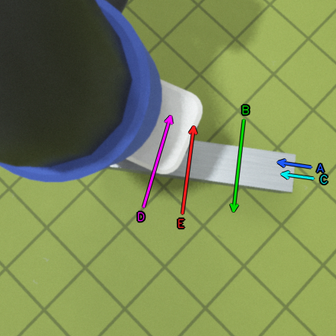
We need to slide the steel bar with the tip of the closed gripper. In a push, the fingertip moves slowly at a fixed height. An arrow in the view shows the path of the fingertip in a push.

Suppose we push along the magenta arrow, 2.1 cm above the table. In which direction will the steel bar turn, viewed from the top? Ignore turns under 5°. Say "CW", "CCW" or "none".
CW
